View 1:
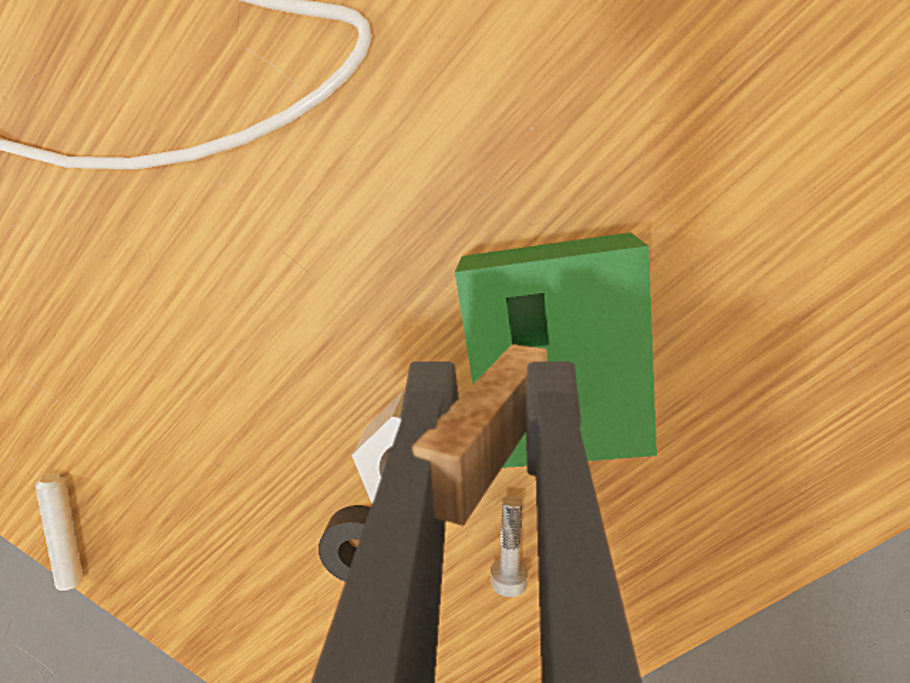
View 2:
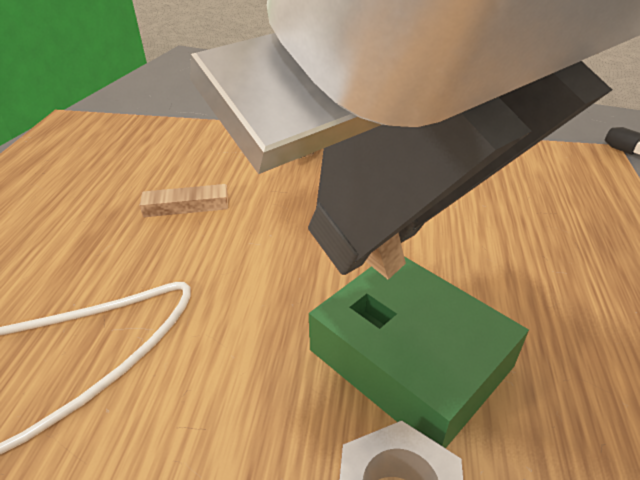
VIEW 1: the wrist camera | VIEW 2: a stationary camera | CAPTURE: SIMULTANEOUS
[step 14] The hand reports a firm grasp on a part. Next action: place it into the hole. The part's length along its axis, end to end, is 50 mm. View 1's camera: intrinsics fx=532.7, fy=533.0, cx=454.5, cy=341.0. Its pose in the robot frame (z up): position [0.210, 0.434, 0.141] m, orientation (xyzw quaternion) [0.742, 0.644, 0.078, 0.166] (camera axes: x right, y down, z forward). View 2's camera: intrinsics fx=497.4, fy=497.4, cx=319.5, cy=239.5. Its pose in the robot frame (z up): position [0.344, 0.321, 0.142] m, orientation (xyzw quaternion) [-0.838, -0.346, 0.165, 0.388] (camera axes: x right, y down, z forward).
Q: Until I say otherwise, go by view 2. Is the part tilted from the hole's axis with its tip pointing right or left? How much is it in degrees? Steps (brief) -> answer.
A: Tip at (383, 261)
10 mm back along its center line: (378, 246)
If it were straight, that would be at (385, 240)
The difference has a component of 6.2 px left
At about 2.84 px/mm, that's 6.2 / 2.84 = 2.2 mm
Its back end leans asin(2.2 / 10) = 13° that way, so its tip points right
So: 13° right
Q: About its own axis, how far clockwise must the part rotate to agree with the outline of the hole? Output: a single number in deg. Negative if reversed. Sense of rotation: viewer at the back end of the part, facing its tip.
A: -7
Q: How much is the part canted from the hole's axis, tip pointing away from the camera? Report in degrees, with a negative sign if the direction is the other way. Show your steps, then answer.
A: Tip at (383, 261)
10 mm back along its center line: (378, 246)
If it were straight, that would be at (385, 240)
The difference has a component of 4.9 px closer to the camera
At about 1.82 px/mm, that's 4.9 / 1.82 = 2.7 mm
Its back end leans asin(2.7 / 10) = 16° that way, so its tip points farther from the camera
So: 16
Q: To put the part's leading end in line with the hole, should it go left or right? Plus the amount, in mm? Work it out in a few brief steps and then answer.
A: Tip at (383, 261), hole at (373, 310)
Gap along the axis ≈ 30.1 mm
Pushed straight in, it lands at (378, 316)
Its miss has a component of 5.6 px right
Scale that way ≈ 2.46 px/mm
Offset = 5.6 / 2.46 = 2.3 mm
So: 2.3 mm left
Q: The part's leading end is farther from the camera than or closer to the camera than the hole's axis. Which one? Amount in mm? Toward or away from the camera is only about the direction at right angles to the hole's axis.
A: 2.7 mm closer
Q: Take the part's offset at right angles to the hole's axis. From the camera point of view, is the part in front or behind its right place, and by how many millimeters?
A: In front, 2.7 mm
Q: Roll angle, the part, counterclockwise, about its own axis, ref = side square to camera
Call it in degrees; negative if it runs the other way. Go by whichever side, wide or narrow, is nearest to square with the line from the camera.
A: 30
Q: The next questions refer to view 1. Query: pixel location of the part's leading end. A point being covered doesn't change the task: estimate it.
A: (529, 372)
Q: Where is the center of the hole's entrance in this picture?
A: (528, 321)
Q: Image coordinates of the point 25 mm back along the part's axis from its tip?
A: (492, 419)
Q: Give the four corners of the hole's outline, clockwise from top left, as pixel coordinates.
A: (505, 297), (544, 292), (549, 345), (512, 349)
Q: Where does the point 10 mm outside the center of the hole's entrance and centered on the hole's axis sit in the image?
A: (529, 332)
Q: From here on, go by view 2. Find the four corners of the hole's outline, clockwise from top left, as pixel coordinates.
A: (348, 307), (366, 293), (397, 313), (379, 329)
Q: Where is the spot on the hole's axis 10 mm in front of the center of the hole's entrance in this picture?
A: (374, 293)
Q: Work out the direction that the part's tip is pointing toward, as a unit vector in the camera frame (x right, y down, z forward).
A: [0.26, 0.57, 0.78]
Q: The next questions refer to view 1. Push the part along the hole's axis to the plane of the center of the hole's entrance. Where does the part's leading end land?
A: (526, 332)
